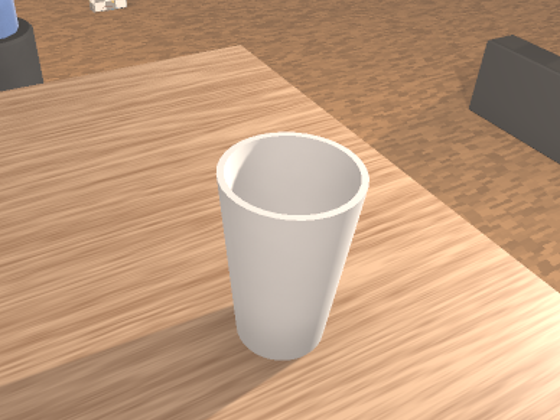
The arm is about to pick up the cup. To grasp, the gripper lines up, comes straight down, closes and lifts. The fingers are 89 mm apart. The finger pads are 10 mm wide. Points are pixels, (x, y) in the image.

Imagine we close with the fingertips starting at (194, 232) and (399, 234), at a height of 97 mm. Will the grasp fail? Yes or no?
Yes
